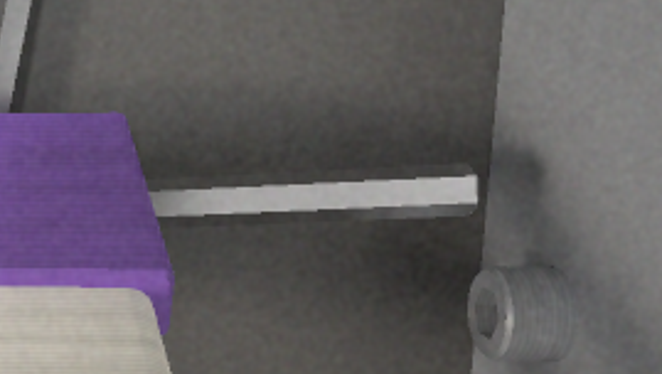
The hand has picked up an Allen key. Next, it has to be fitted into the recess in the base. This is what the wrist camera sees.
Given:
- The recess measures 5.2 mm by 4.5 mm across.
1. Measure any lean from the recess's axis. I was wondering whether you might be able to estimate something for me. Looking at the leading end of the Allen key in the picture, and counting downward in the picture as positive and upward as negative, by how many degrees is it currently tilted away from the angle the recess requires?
-2.7°

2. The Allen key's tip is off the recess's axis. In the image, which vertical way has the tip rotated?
Up

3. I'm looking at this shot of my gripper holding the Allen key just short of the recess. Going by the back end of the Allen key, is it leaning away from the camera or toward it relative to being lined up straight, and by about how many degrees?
Away from the camera, 5.7°

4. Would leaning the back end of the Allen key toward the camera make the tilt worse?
No

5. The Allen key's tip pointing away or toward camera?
toward

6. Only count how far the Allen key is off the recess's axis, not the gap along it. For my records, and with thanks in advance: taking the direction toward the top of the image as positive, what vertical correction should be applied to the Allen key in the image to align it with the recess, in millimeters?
-11.6 mm

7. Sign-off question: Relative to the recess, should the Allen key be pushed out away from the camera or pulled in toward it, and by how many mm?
Out away from the camera, 2.3 mm

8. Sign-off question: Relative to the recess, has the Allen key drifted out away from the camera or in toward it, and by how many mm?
In toward the camera, 2.3 mm
